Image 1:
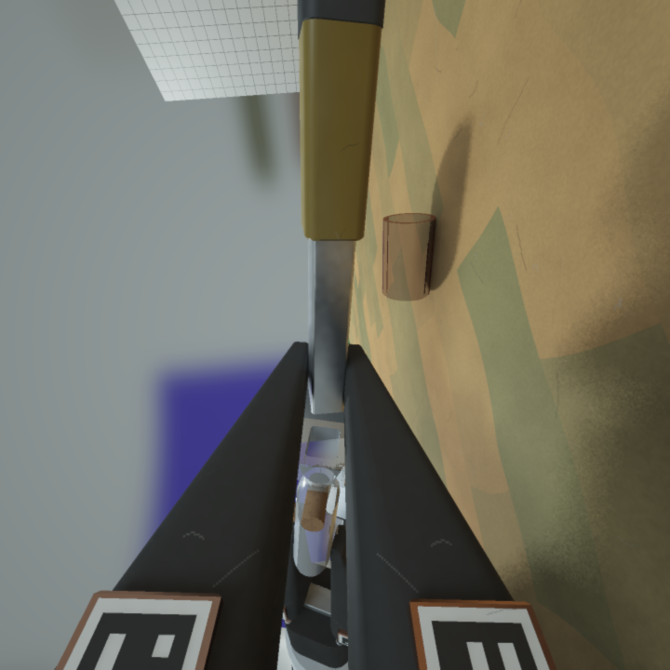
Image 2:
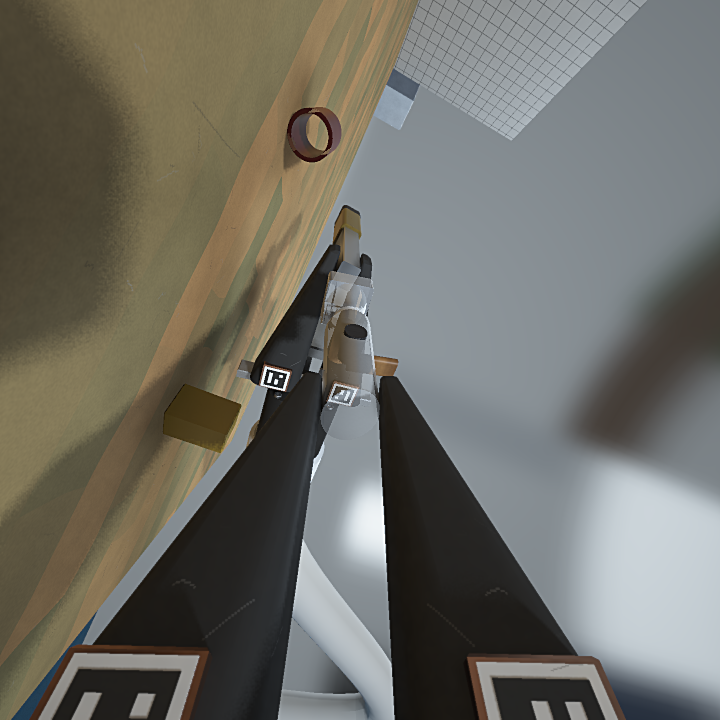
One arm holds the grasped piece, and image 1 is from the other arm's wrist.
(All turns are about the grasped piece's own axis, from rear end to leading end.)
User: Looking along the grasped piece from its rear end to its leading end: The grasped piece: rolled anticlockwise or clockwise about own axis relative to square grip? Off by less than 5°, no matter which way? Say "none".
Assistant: Clockwise
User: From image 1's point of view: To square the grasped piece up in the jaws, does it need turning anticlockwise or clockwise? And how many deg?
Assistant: Clockwise, 12°
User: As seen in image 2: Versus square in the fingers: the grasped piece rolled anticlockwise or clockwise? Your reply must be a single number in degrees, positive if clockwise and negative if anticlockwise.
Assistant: 12
